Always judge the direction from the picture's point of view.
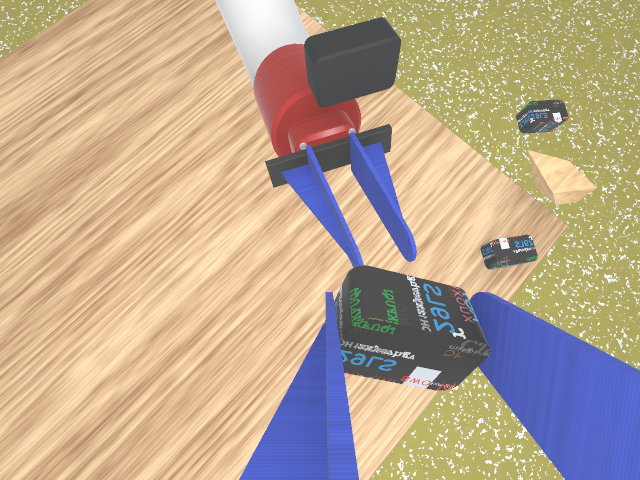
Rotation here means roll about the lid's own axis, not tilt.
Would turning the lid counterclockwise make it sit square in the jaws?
yes
